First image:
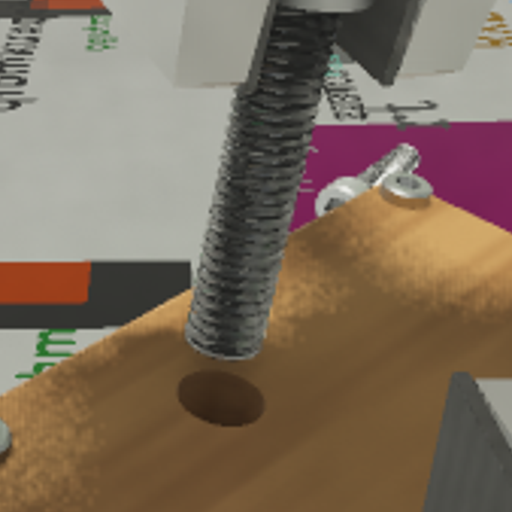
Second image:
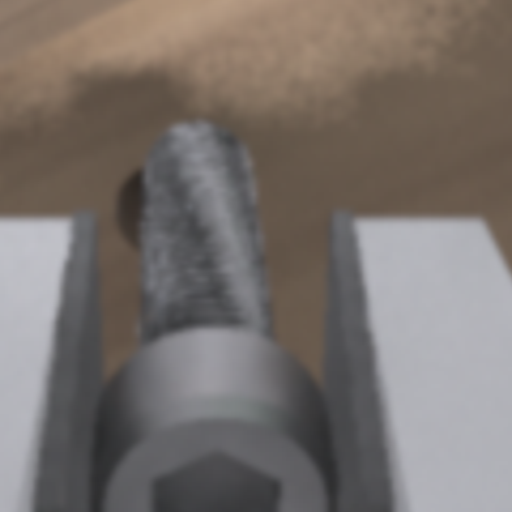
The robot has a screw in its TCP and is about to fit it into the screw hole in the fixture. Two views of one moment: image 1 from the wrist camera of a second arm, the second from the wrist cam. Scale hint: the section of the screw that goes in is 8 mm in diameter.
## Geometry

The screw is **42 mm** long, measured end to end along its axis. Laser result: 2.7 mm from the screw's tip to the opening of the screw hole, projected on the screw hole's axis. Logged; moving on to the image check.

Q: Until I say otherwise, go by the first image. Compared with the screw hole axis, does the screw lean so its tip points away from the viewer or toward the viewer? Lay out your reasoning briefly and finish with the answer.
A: Tip at (222, 342)
30 mm back along its center line: (288, 44)
If it were straight, that would be at (294, 56)
The difference has a component of 11.0 px away from the viewer
At about 4.5 px/mm, that's 11.0 / 4.5 = 2.4 mm
Its back end leans asin(2.4 / 30) = 5° that way, so its tip points toward the viewer
So: toward
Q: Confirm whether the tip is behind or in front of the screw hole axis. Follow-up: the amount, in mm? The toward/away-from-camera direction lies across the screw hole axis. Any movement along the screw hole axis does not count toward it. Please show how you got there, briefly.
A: The first image: tip at (222, 342), screw hole at (221, 397)
The second image: tip at (198, 169), screw hole at (173, 212)
Let g be the gap along the axis, d the offset away from the first image's camera, and s the offset to the right in the first image
s ≈ -1.2 mm
In the first image it looks 5.3 mm out along the axis: 0.81 g + 0.59 d = 5.3
In the second image it looks -3.1 mm out along the axis: 0.49 g - 0.74 d + 0.45 s = -3.1
Solving: g = 2.7 mm, d = 5.3 mm
So: behind, 5.3 mm
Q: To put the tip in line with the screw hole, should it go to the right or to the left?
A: right
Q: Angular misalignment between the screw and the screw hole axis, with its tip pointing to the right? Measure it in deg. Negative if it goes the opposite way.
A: 2
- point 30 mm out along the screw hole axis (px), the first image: (294, 114)
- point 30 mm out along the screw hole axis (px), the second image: (165, 461)
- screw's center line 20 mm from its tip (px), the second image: (204, 299)
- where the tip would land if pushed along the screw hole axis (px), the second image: (198, 152)
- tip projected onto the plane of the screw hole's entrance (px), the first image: (216, 364)
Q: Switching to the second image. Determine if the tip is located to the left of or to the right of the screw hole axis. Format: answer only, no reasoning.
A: right
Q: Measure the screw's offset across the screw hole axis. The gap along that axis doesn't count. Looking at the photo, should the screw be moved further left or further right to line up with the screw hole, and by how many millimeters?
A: Further left, 1.8 mm
